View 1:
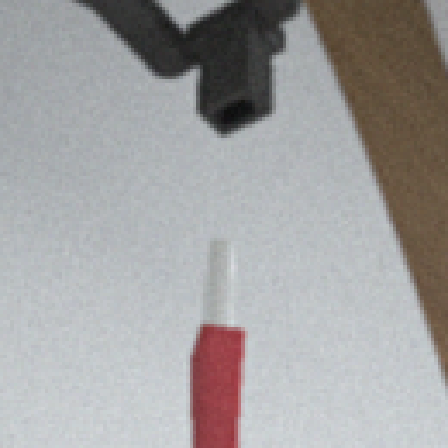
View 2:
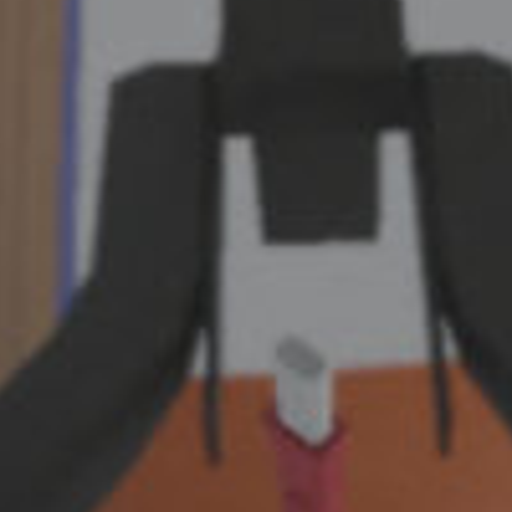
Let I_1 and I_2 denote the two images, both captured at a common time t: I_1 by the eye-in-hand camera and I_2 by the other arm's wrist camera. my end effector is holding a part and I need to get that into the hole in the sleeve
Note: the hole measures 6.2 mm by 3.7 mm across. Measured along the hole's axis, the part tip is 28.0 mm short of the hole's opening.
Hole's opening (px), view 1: (235, 112)
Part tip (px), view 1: (219, 252)
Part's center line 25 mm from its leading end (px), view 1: (215, 406)
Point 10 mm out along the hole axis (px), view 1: (234, 155)
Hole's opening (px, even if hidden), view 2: (319, 208)
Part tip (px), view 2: (300, 357)
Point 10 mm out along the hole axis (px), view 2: (321, 268)
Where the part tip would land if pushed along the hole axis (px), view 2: (289, 207)
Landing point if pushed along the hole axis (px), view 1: (222, 119)
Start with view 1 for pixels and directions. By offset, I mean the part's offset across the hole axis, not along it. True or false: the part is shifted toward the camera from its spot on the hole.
False
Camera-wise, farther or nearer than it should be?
Farther
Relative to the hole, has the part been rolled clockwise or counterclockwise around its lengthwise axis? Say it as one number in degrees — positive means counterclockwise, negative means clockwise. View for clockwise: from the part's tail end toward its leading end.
41.1
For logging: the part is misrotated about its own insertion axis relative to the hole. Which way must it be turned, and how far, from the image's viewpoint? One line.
clockwise 41.1 degrees
